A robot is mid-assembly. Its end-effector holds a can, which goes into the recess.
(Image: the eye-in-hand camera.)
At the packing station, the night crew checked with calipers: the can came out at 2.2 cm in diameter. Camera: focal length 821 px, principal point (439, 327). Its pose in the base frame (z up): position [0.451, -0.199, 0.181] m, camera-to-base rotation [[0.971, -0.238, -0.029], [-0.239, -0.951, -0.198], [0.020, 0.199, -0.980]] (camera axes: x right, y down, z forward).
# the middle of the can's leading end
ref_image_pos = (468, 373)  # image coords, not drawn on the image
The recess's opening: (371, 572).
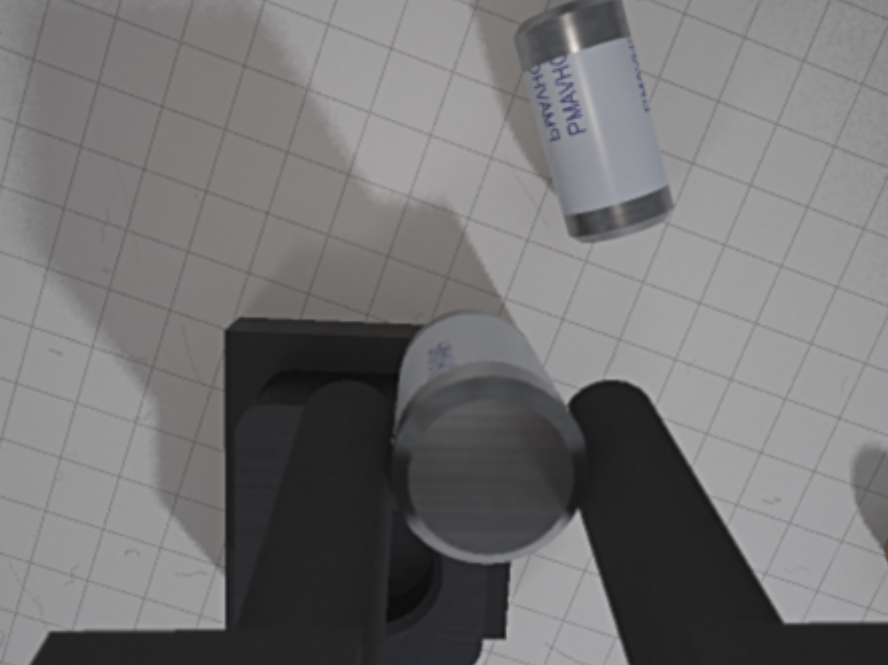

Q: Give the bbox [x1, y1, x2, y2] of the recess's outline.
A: [309, 515, 433, 629]
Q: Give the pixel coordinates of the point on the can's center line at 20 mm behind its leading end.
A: (476, 410)
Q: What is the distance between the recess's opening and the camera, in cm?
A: 16.0 cm
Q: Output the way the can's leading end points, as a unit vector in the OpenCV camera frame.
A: [-0.02, -0.20, 0.98]
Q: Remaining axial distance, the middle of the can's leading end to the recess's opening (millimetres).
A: 12.0 mm
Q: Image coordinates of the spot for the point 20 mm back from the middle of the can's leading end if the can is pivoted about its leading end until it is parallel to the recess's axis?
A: (476, 410)
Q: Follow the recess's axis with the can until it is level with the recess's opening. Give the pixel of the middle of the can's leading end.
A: (465, 356)
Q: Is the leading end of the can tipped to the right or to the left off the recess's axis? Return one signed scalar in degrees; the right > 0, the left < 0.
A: 0
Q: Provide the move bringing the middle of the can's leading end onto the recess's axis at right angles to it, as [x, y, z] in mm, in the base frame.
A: [-26.5, -36.1, 0.0]
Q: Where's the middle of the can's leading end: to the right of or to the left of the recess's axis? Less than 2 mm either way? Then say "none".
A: right
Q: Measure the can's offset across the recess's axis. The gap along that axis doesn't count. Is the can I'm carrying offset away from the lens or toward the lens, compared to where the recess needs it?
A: It's offset toward the lens.
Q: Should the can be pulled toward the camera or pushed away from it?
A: pushed
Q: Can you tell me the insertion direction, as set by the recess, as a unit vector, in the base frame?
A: [0.00, 0.00, -1.00]
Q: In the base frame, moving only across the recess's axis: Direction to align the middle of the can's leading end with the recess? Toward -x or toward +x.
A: -x
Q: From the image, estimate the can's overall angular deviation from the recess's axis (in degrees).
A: 0
